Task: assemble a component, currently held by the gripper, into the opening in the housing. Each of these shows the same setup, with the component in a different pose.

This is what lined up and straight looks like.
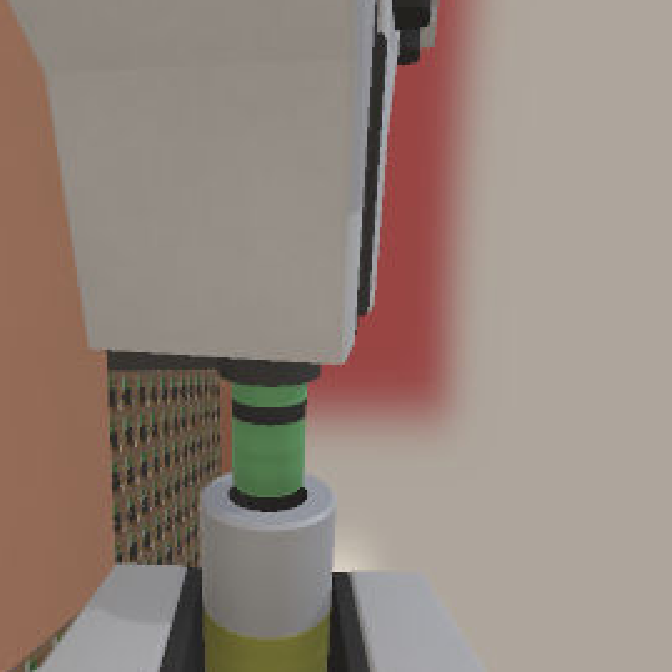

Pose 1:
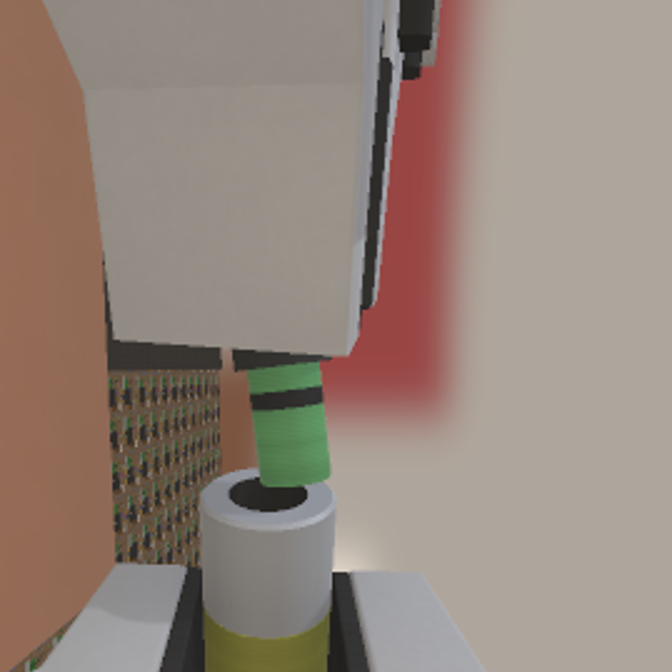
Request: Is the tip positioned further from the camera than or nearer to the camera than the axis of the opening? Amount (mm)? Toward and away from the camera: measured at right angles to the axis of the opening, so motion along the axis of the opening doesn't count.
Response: 0 mm
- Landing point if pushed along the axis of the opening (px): (295, 495)
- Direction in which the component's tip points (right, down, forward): [0.12, 0.99, 0.12]

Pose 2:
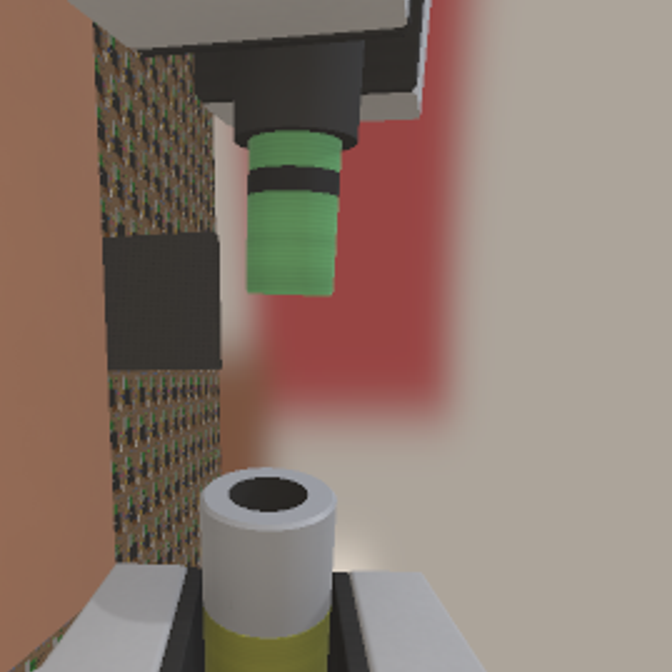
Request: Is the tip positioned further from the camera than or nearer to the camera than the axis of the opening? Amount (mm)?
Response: Nearer, 5 mm
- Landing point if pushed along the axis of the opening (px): (284, 516)
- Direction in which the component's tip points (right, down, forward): [-0.03, 0.97, 0.25]

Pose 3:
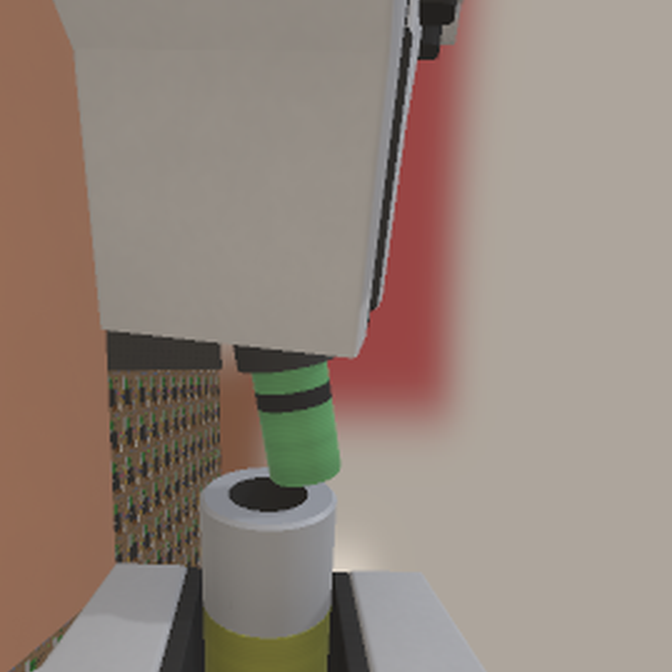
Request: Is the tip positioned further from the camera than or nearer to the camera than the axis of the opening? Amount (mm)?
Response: 0 mm
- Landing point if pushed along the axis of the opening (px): (304, 496)
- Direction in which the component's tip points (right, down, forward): [0.17, 0.94, 0.31]

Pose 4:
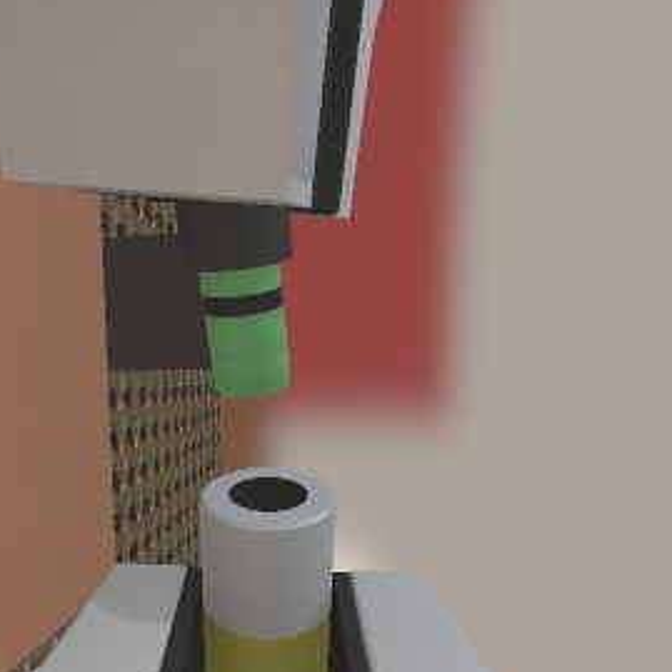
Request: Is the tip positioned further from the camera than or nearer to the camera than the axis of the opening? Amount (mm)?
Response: 0 mm
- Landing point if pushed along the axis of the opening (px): (253, 491)
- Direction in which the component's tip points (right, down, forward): [0.11, 0.91, 0.41]
